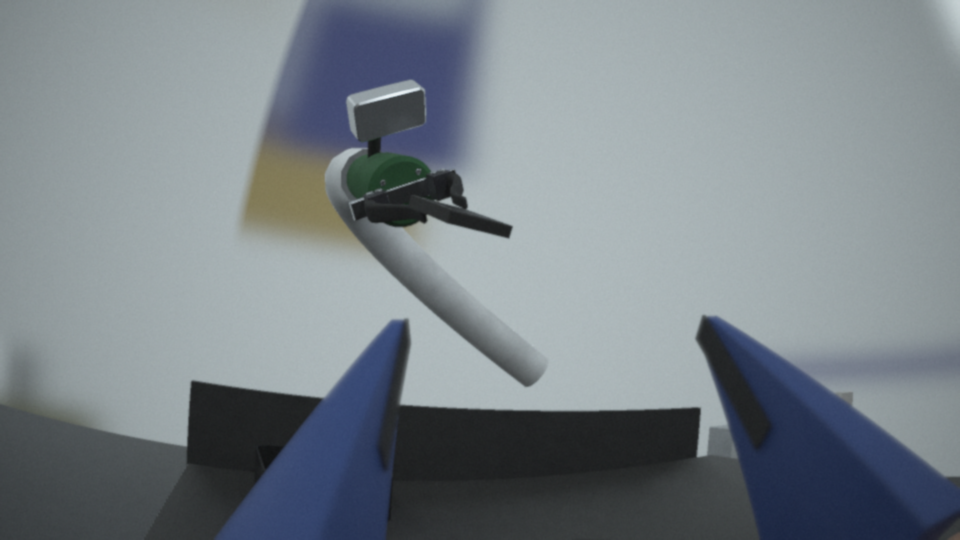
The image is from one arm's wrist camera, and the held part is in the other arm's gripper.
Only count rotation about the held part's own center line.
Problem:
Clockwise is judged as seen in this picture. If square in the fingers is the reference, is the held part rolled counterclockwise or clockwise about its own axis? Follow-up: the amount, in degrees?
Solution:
clockwise, 31.6°
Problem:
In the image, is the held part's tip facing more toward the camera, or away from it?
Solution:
toward
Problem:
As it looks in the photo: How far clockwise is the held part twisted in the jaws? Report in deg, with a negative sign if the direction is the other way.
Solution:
31.6
